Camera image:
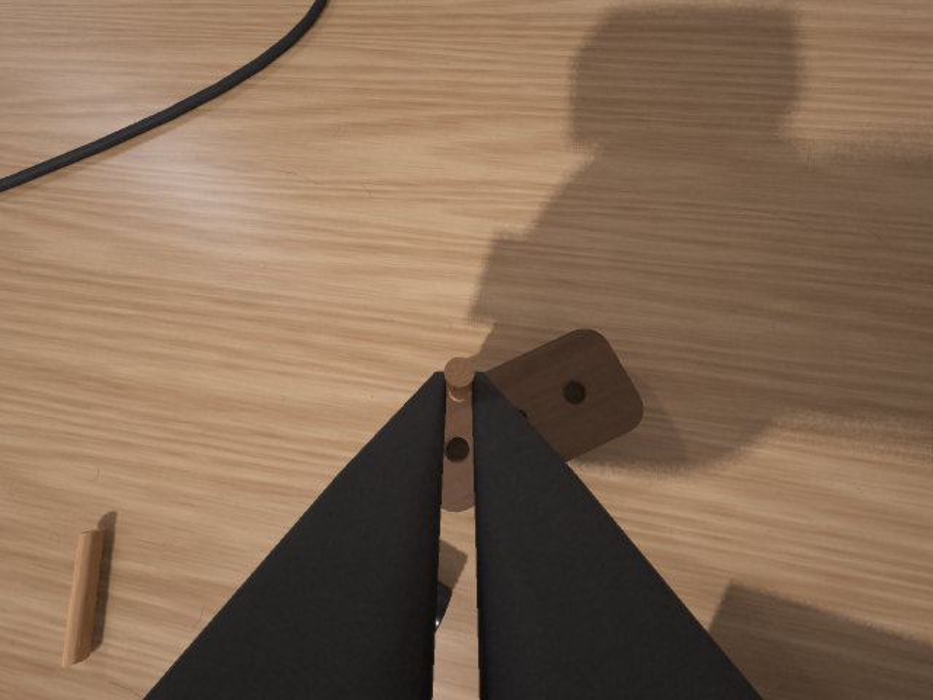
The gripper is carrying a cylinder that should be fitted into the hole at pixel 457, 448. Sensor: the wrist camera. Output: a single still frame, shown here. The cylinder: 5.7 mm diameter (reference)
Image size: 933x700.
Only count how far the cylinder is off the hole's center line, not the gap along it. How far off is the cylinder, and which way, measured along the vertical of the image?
16.1 mm toward the top
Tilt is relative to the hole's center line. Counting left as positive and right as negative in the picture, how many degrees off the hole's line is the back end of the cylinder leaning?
-6°
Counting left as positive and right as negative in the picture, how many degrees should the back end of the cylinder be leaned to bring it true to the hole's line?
6°
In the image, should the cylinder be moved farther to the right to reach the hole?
No
